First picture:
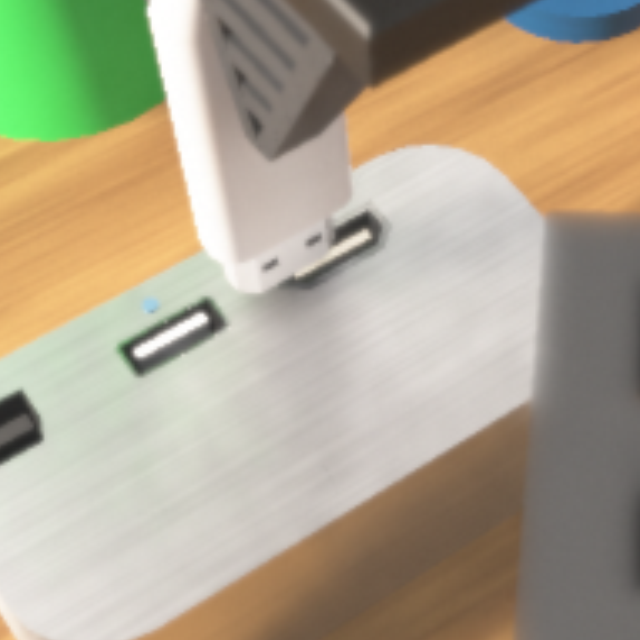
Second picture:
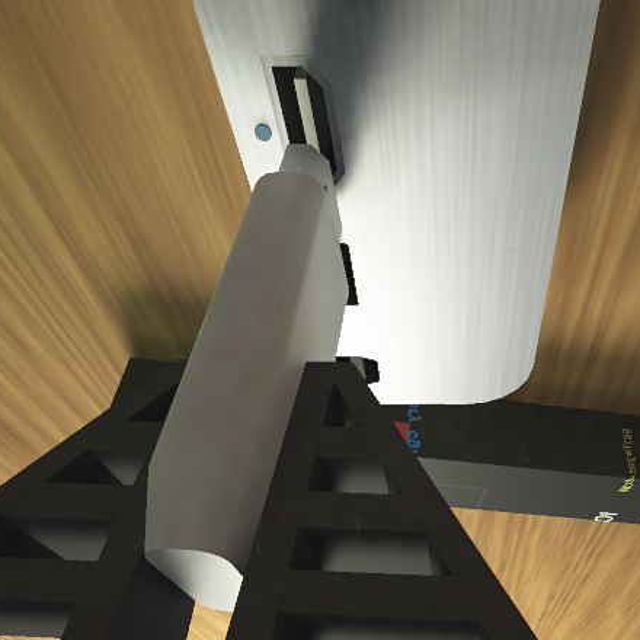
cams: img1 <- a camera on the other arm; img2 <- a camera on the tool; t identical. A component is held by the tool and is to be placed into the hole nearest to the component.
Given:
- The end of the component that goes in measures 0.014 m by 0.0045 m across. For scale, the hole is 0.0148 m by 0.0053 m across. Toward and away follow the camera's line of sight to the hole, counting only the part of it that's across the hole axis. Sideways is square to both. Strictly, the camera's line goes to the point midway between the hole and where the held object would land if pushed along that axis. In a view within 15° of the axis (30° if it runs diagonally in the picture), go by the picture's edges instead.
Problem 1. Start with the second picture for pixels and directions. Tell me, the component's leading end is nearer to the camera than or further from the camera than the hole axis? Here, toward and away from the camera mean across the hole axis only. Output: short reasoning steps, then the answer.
The second picture: tip at (319, 195), hole at (308, 131)
The first picture: tip at (285, 263), hole at (331, 249)
Let g be the gap along the axis, d the offset away from the second picture's camera, and s the offset to the right in the second picture
s ≈ 2.9 mm
In the second picture it looks 6.6 mm out along the axis: 0.53 g + 0.85 d - 0.03 s = 6.6
In the first picture it looks -1.1 mm out along the axis: 0.6 g - 0.09 d - 0.79 s = -1.1
Solving: g = 2.9 mm, d = 6.1 mm
Answer: further

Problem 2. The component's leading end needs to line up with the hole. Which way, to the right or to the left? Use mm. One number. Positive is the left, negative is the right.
2.9

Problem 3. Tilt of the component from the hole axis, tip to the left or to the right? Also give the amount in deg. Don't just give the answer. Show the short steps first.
Tip at (319, 195)
50 mm back along its center line: (213, 582)
If it were straight, that would be at (237, 583)
The difference has a component of 24.1 px to the left
At about 13.16 px/mm, that's 24.1 / 13.16 = 1.8 mm
Its back end leans asin(1.8 / 50) = 2° that way, so its tip points to the right
Answer: right, 2 degrees

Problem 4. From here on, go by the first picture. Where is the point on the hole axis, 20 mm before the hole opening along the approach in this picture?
(321, 144)

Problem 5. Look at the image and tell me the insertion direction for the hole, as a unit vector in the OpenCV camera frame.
[-0.04, 0.53, 0.85]

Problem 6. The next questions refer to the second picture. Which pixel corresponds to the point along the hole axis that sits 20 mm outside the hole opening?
(281, 241)

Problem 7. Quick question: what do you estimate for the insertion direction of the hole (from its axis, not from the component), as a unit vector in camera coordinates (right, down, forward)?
[0.02, -0.83, 0.56]

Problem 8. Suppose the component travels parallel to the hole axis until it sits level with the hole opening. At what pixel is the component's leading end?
(321, 182)

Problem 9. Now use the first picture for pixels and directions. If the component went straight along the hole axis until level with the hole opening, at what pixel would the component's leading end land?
(287, 277)

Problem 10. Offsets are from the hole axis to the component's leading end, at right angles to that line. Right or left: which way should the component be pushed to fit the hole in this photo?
It should be pushed to the right.

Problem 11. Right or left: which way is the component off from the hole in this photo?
It's off to the left.
